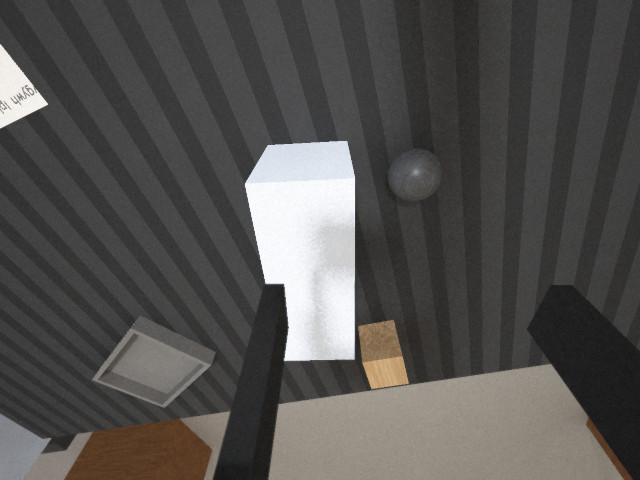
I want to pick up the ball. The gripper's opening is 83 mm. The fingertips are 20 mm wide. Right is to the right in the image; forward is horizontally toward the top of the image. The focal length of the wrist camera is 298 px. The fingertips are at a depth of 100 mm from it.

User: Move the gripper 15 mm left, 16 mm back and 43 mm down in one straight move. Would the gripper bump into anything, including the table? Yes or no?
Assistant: No

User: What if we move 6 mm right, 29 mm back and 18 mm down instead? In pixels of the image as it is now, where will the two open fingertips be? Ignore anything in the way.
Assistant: (308, 322) and (499, 323)

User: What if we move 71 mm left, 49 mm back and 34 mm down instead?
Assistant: (165, 323) and (322, 324)

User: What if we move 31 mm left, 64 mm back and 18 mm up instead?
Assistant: (216, 447) and (420, 450)

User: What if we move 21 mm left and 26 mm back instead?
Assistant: (237, 352) and (453, 353)

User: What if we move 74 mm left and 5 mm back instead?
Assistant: (79, 311) and (313, 312)

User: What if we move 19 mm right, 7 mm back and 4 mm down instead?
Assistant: (343, 310) and (576, 312)
